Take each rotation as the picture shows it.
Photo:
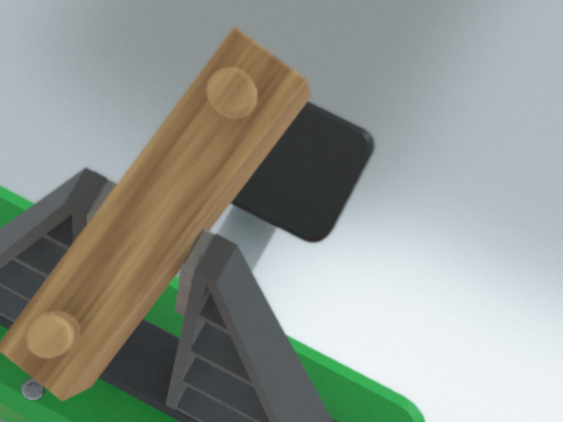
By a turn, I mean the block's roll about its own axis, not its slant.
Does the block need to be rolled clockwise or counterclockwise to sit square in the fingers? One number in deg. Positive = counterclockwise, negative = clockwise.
10.1
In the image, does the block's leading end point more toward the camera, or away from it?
Toward
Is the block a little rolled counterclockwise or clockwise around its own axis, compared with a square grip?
Clockwise
